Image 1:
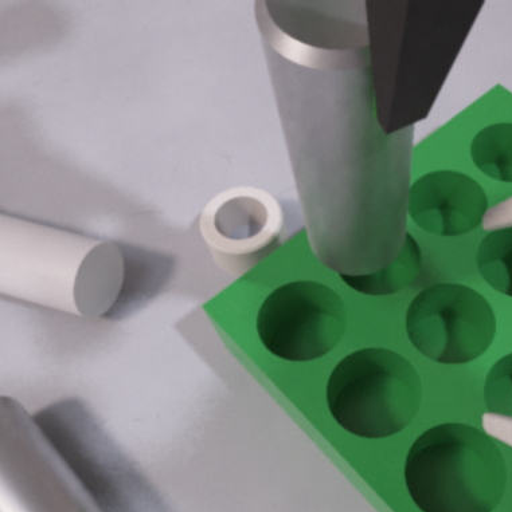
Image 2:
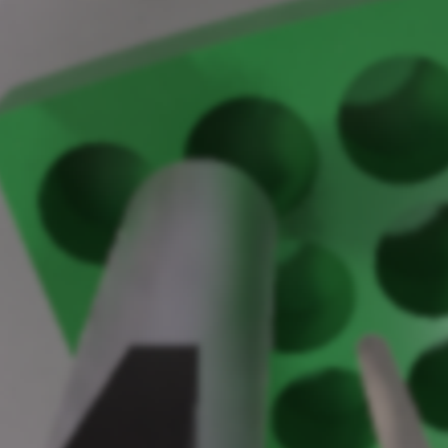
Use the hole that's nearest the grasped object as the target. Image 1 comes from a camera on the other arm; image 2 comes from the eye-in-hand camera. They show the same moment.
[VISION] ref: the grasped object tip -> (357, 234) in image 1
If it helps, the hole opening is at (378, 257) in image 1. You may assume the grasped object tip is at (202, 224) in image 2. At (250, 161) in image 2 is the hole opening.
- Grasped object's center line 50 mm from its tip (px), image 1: (347, 111)
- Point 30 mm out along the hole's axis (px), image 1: (376, 198)
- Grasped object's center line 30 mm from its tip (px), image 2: (183, 315)
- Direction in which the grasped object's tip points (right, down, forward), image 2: [-0.01, -0.61, 0.79]
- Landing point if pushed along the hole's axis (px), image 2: (209, 181)
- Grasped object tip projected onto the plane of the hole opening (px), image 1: (360, 278)
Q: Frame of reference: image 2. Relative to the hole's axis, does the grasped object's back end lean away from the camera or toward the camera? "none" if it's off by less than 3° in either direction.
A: Away
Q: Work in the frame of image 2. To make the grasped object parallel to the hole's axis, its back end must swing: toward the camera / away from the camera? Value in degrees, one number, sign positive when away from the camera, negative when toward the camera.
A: -6
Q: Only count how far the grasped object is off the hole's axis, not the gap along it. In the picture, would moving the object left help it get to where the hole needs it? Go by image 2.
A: No
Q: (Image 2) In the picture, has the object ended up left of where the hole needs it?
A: Yes
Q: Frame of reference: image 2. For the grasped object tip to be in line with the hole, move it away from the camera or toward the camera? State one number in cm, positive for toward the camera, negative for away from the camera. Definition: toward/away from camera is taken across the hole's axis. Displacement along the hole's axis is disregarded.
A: 0.50
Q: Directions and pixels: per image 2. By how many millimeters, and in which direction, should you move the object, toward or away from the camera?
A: 5.0 mm toward the camera
